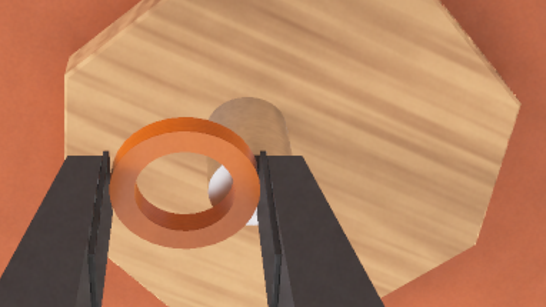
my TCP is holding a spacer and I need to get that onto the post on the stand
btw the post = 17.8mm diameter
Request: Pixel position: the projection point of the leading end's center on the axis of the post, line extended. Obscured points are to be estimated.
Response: x=253, y=191
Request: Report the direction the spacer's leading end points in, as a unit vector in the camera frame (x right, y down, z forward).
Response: [0.00, -0.43, 0.90]
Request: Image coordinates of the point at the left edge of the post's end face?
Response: x=208, y=193
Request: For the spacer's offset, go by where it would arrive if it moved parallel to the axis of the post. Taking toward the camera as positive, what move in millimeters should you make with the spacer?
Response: -4.7 mm
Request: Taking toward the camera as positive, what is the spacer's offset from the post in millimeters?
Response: 4.7 mm
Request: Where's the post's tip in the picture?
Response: x=253, y=190
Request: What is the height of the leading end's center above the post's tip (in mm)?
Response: 0.2 mm
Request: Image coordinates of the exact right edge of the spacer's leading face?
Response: x=258, y=172
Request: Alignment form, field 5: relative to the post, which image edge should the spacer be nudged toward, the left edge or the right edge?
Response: Right edge
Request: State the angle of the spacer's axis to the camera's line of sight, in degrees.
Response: 40 deg
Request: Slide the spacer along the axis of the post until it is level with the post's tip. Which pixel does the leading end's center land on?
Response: x=184, y=175
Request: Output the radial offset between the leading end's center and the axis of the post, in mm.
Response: 14.0 mm
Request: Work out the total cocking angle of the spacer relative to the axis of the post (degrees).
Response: 0 deg
